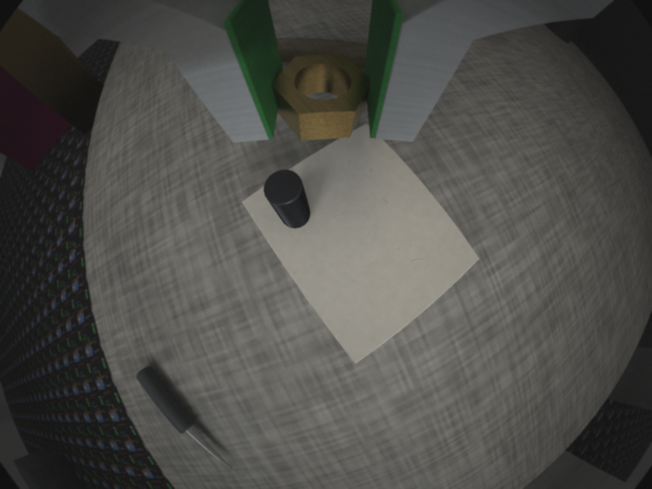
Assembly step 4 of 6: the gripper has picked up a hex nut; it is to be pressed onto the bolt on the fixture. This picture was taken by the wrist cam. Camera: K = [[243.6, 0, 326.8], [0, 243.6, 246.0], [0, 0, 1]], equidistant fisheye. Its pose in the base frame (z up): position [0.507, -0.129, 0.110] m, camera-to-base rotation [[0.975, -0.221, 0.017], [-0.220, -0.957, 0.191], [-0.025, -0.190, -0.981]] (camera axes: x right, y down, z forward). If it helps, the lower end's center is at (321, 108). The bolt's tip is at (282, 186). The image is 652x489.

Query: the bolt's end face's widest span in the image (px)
39
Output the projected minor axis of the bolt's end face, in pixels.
34
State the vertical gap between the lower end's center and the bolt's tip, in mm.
18
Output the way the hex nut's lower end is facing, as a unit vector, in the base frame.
[-0.06, 0.06, -1.00]
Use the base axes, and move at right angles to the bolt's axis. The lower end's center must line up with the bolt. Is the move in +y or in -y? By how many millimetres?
10 mm -y
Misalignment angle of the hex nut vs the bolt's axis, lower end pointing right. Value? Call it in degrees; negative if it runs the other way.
-3
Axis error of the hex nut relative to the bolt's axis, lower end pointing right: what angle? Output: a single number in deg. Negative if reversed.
-3
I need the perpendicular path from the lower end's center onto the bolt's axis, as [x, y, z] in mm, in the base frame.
[-14.7, -10.3, 0.0]
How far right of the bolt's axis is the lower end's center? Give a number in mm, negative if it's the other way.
15
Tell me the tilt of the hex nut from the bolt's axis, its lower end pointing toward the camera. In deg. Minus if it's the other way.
-4
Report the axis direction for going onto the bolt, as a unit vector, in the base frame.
[0.00, 0.00, -1.00]
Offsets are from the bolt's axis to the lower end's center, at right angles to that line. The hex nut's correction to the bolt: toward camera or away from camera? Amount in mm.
Toward camera, 10 mm.
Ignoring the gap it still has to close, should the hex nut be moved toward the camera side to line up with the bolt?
Yes
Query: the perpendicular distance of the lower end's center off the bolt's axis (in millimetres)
18
